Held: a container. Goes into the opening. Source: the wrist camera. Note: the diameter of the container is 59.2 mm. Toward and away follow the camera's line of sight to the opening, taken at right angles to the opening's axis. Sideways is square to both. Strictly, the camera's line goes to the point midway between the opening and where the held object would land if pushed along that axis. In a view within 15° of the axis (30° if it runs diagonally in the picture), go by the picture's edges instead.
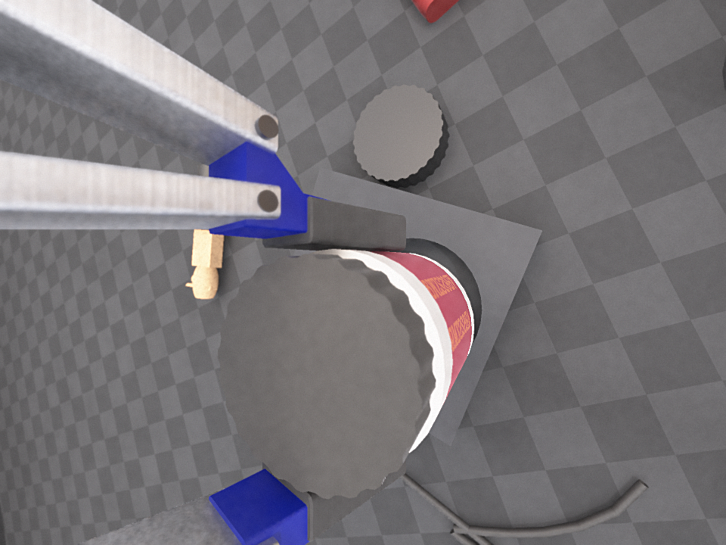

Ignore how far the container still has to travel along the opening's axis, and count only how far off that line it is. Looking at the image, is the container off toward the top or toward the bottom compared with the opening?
It's off toward the bottom of the image.

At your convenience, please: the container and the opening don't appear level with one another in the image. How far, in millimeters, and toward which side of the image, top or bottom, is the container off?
Toward the bottom, 5 mm

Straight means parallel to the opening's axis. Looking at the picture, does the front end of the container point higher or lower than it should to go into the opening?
higher
